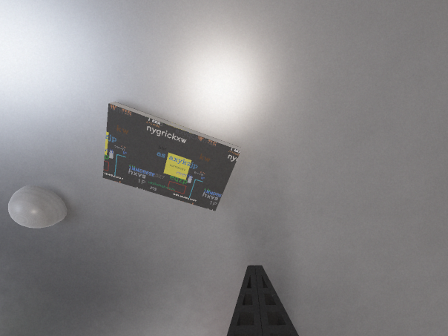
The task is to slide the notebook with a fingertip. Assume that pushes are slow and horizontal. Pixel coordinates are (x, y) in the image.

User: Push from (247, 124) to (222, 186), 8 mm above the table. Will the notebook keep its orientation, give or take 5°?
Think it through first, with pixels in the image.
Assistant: In the image, it goes mostly down.
The center of mass is at (170, 162).
The push's line passes right of the center of mass.
Pushing down, right of the center of mass, turns it clockwise.
Answer: No
